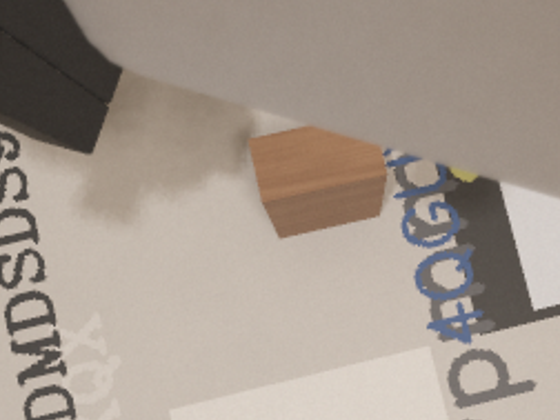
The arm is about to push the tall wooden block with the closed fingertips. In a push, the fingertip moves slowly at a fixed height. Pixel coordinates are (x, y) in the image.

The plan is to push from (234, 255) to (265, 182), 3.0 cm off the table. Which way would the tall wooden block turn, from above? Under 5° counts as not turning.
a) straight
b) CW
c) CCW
b

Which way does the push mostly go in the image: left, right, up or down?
up
